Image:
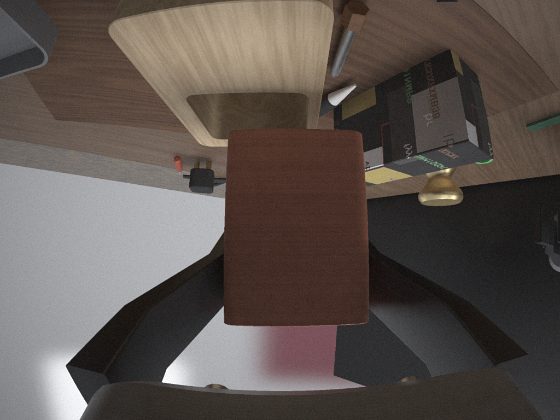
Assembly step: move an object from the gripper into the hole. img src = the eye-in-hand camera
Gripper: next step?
Tilt the object's rear end 2° left, pivoting on its leading end. Twist it 2° counterclockwise, as seen from its rear end. Move the object 21.4 mm left and 7.0 mm farther from the camera. Then slide it straight in.
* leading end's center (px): [293, 152]
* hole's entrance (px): [252, 119]
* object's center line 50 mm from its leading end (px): [294, 258]
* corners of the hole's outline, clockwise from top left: [182, 95], [309, 93], [305, 140], [213, 139]
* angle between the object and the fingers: 63°
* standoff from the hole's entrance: 19.6 mm
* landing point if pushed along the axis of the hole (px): [294, 116]
